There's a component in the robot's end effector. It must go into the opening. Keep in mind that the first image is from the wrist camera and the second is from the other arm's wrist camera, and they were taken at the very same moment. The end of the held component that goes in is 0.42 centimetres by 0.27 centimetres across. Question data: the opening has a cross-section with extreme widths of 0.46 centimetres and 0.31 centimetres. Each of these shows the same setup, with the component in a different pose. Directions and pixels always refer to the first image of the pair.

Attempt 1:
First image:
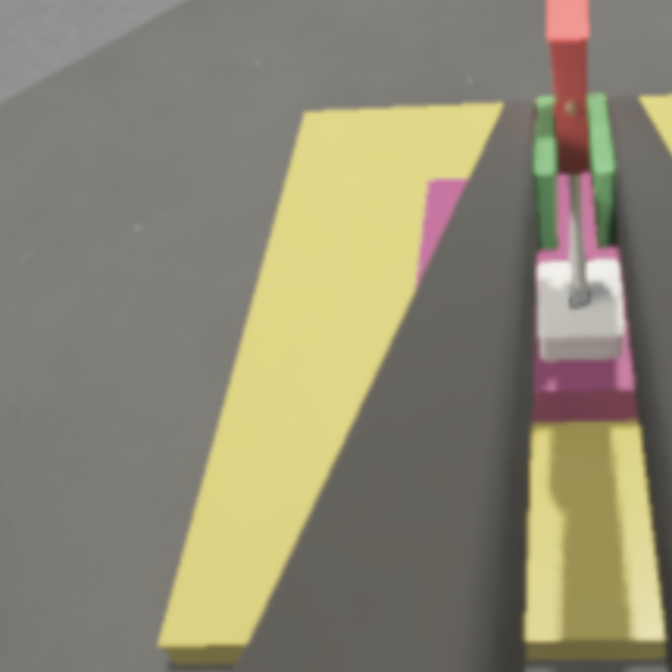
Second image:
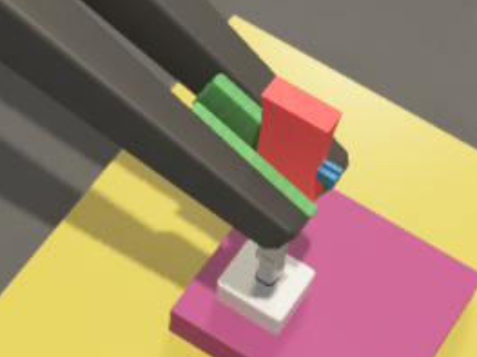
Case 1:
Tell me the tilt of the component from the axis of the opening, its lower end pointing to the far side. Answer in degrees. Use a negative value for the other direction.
0.0

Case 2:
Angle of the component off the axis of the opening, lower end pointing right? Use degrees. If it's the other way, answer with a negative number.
0.0

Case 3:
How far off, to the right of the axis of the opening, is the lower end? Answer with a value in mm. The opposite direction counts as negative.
0.0

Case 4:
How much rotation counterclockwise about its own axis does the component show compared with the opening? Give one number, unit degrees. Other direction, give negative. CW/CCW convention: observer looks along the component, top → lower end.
0.0

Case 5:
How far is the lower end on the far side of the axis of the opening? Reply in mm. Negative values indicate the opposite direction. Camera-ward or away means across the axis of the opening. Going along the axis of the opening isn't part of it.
0.0

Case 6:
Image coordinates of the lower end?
[579, 295]

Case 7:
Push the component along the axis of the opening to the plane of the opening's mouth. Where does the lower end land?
[579, 296]

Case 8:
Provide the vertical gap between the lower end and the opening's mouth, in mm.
0.2

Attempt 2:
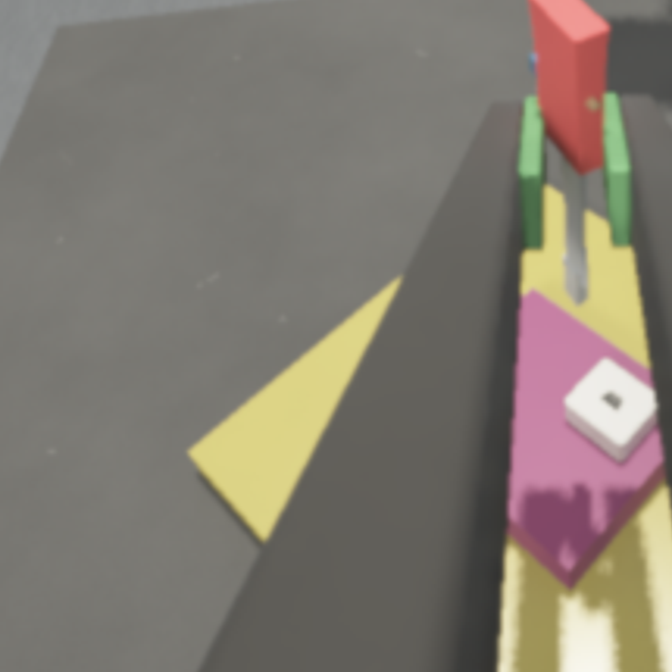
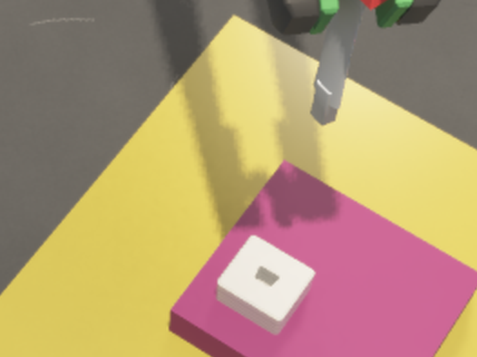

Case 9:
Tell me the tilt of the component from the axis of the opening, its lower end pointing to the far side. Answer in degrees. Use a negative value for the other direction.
0.0

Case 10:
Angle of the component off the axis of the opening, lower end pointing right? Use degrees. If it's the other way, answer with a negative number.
0.0

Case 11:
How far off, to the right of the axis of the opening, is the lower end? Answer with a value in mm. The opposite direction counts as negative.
-6.0

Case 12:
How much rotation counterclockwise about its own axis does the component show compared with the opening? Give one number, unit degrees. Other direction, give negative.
-19.1

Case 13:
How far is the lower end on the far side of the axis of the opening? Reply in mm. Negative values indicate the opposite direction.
-6.7

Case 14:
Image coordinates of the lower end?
[577, 295]

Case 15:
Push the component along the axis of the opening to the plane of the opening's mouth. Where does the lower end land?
[582, 430]

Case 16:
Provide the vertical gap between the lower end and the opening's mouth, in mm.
42.9
